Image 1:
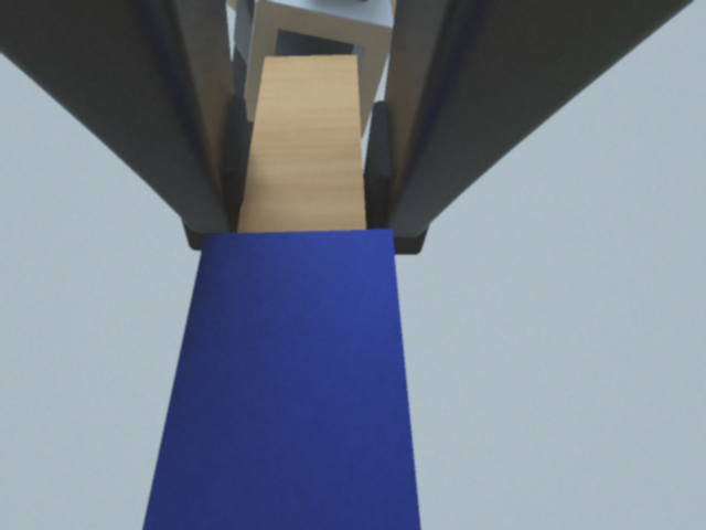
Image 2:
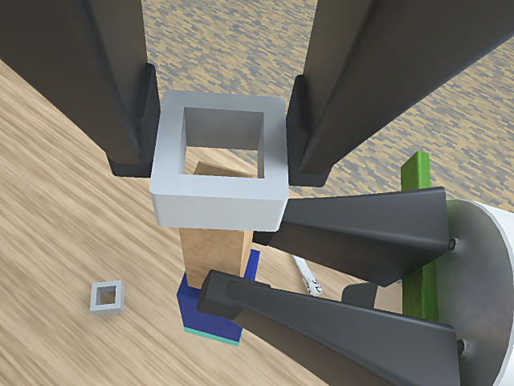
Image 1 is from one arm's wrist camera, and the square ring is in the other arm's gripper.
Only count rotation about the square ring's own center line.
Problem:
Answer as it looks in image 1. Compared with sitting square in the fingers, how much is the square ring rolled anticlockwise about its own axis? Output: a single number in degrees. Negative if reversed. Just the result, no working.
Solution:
0
